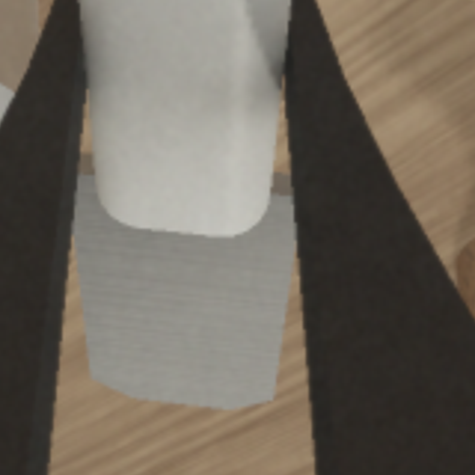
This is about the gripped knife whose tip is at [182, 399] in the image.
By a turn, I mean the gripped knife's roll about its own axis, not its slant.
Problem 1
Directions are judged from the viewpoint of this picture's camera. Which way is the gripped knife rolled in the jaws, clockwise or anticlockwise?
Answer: Clockwise

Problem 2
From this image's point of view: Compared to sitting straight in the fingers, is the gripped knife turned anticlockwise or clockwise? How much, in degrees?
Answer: 4.6° clockwise

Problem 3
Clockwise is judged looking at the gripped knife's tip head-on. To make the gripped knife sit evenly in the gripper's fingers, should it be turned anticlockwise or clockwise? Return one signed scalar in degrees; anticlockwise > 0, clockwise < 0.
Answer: -4.6
